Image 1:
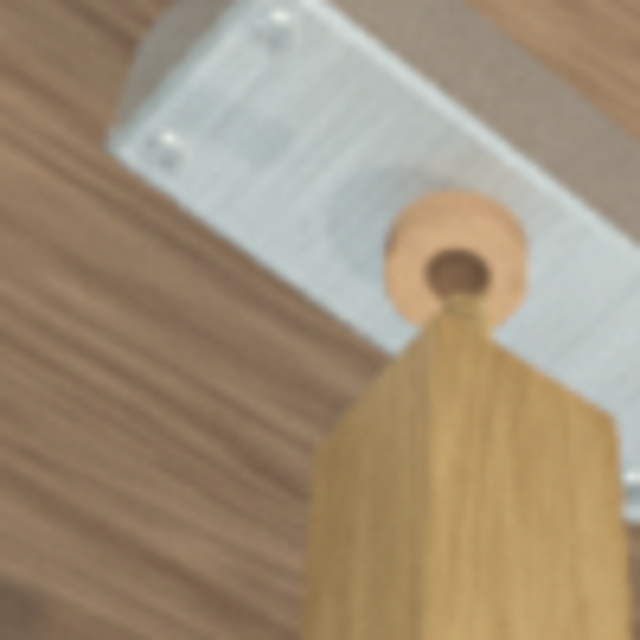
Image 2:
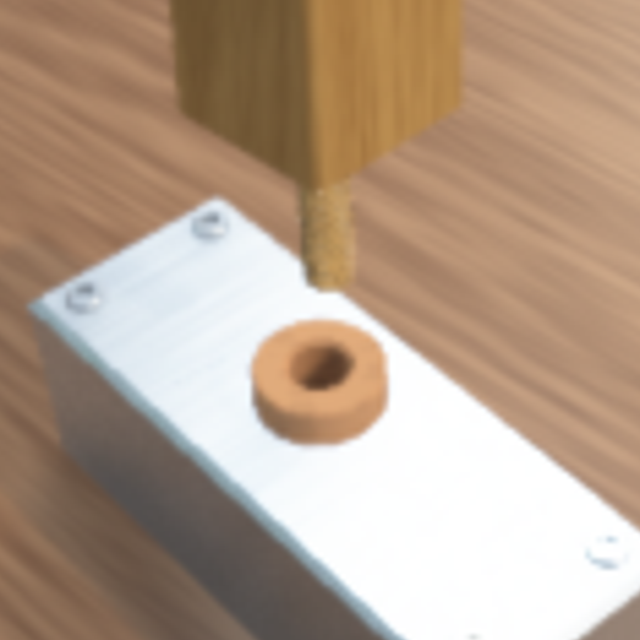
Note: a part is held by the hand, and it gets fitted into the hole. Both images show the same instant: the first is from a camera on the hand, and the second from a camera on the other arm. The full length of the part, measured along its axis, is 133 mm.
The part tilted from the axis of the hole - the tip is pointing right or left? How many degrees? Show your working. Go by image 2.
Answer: Tip at (328, 277)
30 mm back along its center line: (317, 54)
If it were straight, that would be at (314, 64)
The difference has a component of 4.2 px right
At about 9.86 px/mm, that's 4.2 / 9.86 = 0.4 mm
Its rear end leans asin(0.4 / 30) = 1° that way, so its tip points left
Answer: 1° left
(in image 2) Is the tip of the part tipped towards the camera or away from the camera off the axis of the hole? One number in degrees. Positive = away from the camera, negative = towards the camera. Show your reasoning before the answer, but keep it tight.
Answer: If it were straight, the part would be seen about 46° from end-on
It's seen about 50° from end-on
Its rear end leans 50 - 46 = 4° away from the camera, so its tip points towards the camera
Answer: -4
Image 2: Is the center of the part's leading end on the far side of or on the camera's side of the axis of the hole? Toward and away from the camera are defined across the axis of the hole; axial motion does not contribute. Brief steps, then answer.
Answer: Image 2: tip at (328, 277), hole at (319, 364)
Image 1: tip at (465, 316), hole at (456, 279)
Let g be the gap along the axis, d the offset away from image 2's camera, and s the offset to the right in image 2
s ≈ 1.7 mm
In image 2 it looks 9.8 mm out along the axis: 0.69 g + 0.72 d = 9.8
In image 1 it looks 3.9 mm out along the axis: 0.55 g - 0.82 d - 0.19 s = 3.9
Solving: g = 11.5 mm, d = 2.6 mm
Answer: Far side
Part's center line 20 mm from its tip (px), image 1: (465, 421)
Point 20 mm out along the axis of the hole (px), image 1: (453, 385)
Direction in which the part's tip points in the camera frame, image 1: [-0.03, -0.47, 0.88]
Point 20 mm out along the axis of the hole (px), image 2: (309, 239)
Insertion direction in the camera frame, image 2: [0.04, 0.67, 0.74]
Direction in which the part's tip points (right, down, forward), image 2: [0.03, 0.71, 0.70]
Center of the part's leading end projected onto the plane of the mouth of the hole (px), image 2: (332, 347)
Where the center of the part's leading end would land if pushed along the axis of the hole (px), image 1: (466, 257)
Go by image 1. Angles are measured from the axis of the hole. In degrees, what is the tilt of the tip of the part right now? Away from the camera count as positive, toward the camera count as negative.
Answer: +3°
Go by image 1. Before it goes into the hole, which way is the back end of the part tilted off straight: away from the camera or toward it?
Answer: The back end is tilted 3° toward the camera.
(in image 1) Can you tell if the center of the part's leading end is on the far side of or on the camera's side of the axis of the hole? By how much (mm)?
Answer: 2.9 mm to the camera's side
